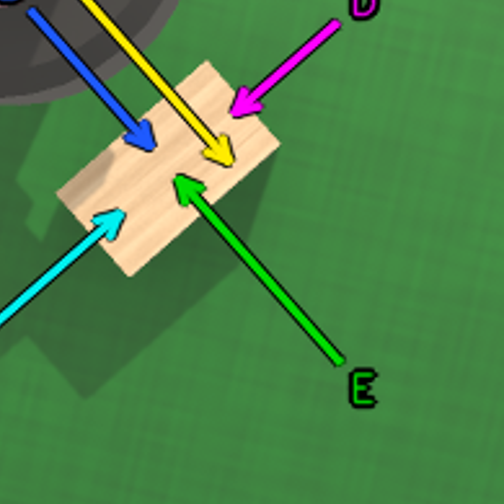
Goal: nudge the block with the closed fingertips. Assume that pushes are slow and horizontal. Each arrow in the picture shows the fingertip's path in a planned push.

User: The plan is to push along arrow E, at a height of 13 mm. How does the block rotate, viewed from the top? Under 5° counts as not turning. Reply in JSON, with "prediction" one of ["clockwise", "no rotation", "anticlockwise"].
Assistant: {"prediction": "no rotation"}
